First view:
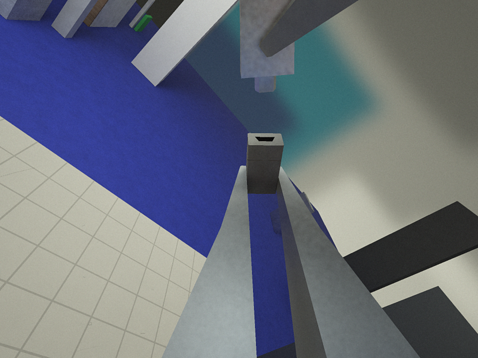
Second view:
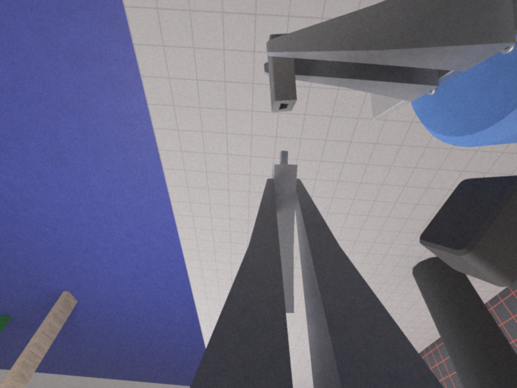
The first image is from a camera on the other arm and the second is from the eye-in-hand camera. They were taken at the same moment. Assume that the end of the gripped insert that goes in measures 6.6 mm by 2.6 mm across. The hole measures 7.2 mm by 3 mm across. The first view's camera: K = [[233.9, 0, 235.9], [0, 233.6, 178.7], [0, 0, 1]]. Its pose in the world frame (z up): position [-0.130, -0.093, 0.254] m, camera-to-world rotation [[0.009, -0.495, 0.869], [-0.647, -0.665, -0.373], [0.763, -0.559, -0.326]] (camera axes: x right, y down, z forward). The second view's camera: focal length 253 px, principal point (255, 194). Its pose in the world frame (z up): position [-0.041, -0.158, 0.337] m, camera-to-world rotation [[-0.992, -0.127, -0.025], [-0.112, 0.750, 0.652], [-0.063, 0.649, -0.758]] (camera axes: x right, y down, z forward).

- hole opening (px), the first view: (265, 139)
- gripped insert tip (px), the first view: (265, 91)
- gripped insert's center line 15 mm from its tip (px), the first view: (265, 35)
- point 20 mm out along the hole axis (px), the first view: (271, 81)
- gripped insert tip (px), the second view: (284, 151)
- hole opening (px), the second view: (283, 106)
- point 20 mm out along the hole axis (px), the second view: (287, 159)
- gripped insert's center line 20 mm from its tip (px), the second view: (283, 203)
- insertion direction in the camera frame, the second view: [-0.07, -1.00, 0.00]
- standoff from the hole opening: 16.8 mm
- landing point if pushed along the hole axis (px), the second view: (280, 107)
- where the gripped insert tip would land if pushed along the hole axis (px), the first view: (261, 137)
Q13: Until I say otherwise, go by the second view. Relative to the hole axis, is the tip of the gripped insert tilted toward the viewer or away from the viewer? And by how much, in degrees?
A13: 4° toward
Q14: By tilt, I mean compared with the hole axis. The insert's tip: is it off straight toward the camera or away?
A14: Toward, by 4°.
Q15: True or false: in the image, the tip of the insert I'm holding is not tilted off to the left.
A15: True
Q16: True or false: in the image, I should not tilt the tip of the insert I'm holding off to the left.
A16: False
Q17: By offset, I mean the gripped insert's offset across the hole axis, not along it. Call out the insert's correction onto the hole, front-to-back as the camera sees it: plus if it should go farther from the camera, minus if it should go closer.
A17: -1.1 mm
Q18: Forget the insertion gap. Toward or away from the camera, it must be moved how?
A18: Toward the camera
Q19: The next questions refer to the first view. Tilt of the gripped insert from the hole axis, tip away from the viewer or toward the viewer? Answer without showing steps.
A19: toward
